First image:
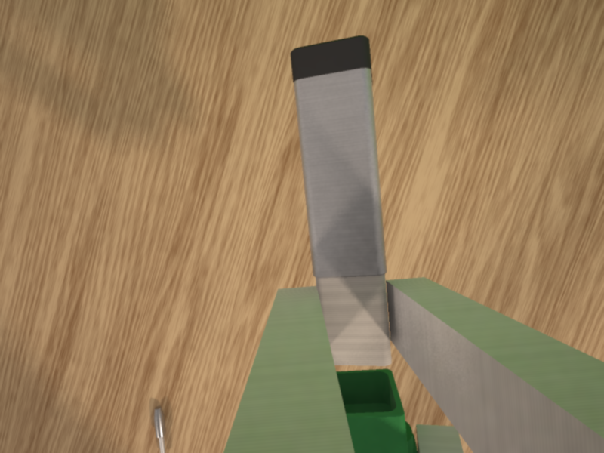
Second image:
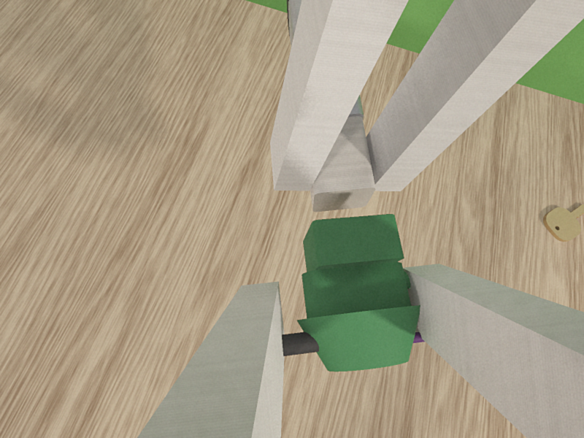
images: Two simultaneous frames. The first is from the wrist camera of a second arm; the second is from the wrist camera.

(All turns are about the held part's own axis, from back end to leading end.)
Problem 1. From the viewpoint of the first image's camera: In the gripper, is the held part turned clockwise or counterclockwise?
Counterclockwise
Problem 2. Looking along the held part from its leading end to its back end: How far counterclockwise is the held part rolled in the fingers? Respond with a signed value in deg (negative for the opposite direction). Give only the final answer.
+6.8
